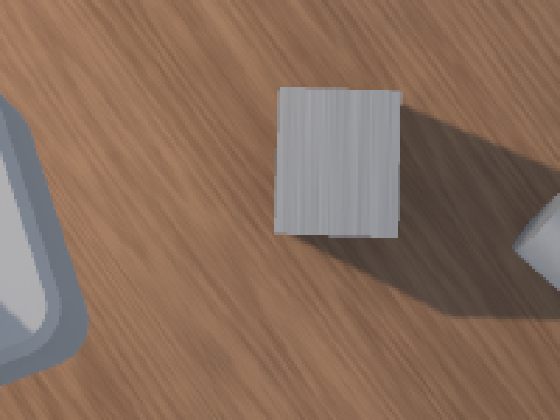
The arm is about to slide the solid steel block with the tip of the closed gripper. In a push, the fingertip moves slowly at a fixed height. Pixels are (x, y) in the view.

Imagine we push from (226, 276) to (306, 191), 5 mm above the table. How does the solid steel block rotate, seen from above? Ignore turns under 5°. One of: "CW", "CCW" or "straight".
straight
